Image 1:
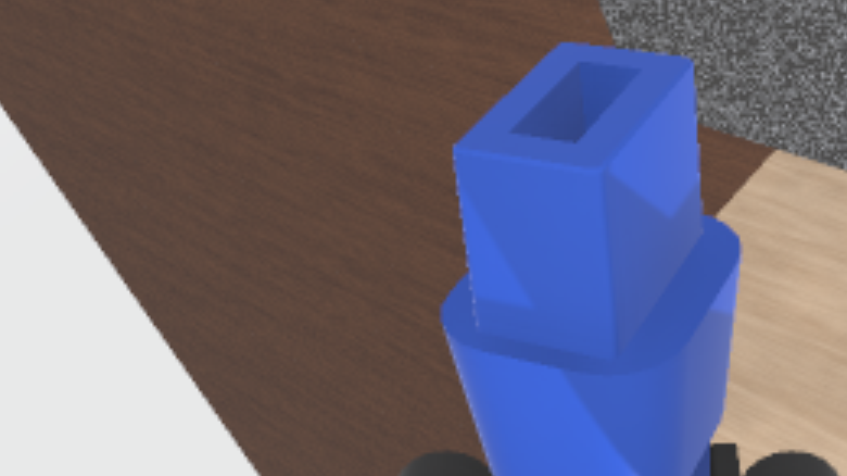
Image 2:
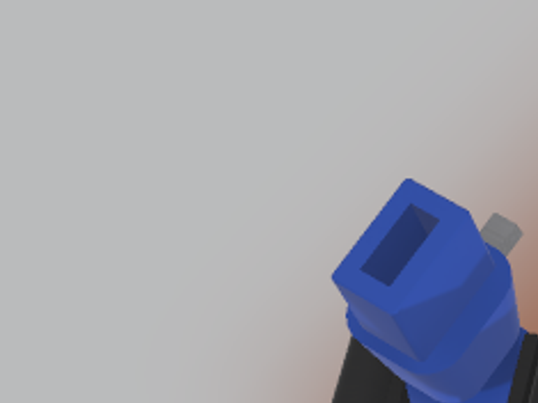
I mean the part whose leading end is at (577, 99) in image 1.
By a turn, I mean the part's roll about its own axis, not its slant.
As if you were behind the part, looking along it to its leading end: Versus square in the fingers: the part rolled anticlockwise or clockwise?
anticlockwise

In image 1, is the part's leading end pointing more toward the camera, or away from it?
toward

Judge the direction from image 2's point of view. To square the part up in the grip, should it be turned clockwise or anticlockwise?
anticlockwise

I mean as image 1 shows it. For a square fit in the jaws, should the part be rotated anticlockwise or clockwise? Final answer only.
anticlockwise
